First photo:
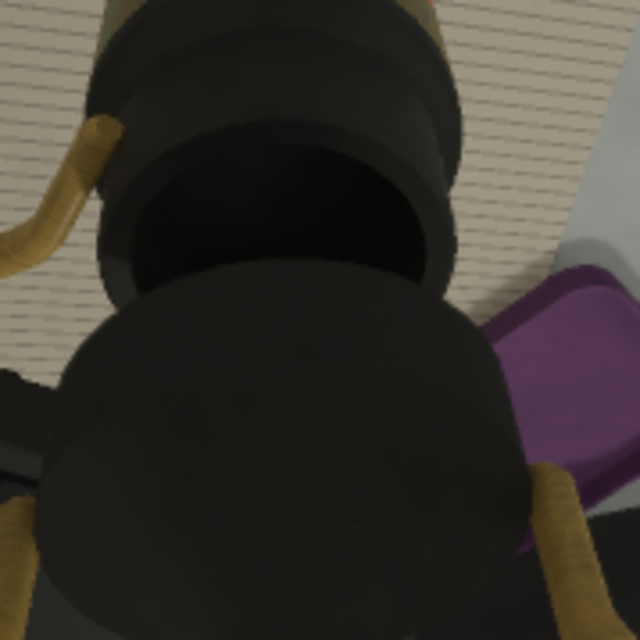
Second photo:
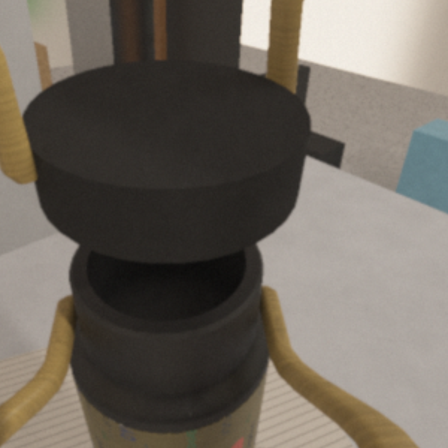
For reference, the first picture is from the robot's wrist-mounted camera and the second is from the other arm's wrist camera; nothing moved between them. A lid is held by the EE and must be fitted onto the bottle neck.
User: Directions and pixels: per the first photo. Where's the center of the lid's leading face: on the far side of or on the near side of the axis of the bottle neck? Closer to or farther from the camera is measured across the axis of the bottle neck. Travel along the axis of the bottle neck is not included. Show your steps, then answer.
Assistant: The first photo: leading end at (286, 428), bottle neck at (280, 265)
The second photo: leading end at (170, 176), bottle neck at (167, 258)
Let g be the gap along the axis, d the offset away from the first photo's camera, and s the offset to the right in the first photo
s ≈ 0.0 mm
In the first photo it looks 17.3 mm out along the axis: 0.65 g + 0.76 d = 17.3
In the second photo it looks 15.2 mm out along the axis: 0.73 g - 0.6 d + 0.32 s = 15.2
Solving: g = 23.2 mm, d = 2.9 mm
So: far side

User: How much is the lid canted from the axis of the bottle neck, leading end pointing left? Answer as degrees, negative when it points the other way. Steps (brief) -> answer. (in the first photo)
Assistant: Leading end at (286, 428)
10 mm back along its center line: (289, 505)
If it were straight, that would be at (288, 505)
The difference has a component of 1.1 px right
At about 10.19 px/mm, that's 1.1 / 10.19 = 0.1 mm
Its back end leans asin(0.1 / 10) = 1° that way, so its leading end points left
So: 1
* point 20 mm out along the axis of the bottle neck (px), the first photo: (284, 386)
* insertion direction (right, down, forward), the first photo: [-0.11, -0.64, 0.76]
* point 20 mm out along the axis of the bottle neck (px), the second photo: (163, 183)
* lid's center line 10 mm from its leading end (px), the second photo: (169, 127)
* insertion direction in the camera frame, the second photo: [-0.02, 0.78, 0.63]
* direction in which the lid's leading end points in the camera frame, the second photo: [-0.03, 0.78, 0.62]
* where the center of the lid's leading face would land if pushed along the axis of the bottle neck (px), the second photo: (174, 266)
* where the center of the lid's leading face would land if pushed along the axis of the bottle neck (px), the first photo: (281, 283)

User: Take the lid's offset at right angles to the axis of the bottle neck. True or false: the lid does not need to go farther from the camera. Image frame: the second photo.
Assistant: False

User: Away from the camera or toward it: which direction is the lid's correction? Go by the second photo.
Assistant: Away from the camera.
